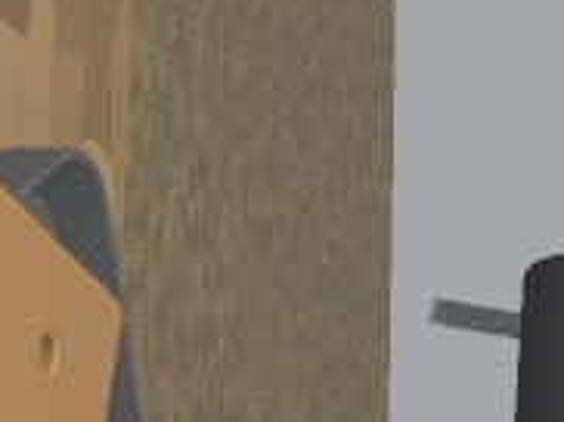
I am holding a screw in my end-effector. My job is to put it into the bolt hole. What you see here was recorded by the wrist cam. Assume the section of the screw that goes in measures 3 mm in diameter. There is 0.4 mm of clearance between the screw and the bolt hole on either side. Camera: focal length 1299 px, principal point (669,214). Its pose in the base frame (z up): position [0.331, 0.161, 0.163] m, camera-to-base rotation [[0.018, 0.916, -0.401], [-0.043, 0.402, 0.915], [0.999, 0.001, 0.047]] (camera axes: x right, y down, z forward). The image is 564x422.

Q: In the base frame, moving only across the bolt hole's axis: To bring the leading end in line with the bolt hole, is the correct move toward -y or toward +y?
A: -y

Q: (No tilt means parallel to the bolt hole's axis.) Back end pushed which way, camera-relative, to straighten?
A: Toward the camera.

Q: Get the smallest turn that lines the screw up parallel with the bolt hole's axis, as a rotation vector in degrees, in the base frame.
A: [16, -6, 0]

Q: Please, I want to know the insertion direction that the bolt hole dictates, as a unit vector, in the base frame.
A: [0.00, 0.00, -1.00]

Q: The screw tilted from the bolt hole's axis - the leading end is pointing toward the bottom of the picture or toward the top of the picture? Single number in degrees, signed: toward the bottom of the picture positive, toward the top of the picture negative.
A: -10

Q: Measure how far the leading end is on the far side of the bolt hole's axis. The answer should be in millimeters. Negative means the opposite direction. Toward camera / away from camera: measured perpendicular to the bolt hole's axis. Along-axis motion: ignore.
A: 4.1

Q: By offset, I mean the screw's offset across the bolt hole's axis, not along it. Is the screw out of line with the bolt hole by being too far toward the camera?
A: No
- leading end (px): (431,310)
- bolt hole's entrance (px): (50,352)
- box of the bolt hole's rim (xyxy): [42, 333, 58, 372]
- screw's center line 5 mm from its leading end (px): (479,318)
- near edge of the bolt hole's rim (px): (42,353)
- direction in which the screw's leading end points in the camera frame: [-0.95, -0.20, -0.25]
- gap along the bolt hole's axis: 36.8 mm
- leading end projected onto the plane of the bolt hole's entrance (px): (69,311)
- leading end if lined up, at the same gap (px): (425,351)
